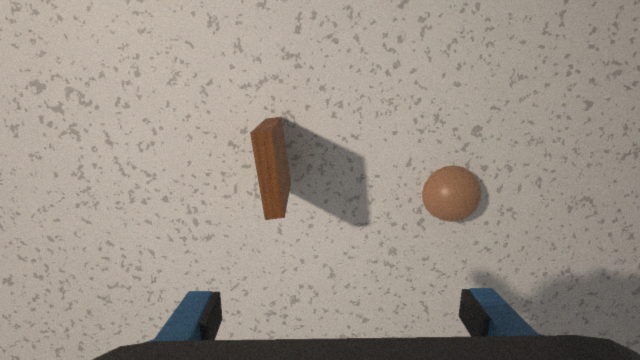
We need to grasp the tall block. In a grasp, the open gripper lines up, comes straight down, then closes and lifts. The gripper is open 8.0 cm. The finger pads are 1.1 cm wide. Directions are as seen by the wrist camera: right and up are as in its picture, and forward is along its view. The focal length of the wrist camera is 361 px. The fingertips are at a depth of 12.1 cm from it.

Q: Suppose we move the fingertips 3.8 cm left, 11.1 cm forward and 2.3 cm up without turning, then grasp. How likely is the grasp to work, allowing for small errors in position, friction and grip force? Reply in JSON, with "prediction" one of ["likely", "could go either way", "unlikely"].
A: {"prediction": "could go either way"}

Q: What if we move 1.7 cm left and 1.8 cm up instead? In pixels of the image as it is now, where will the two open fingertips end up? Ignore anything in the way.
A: (170, 249) and (408, 247)

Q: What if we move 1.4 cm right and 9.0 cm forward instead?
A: (287, 251) and (423, 250)
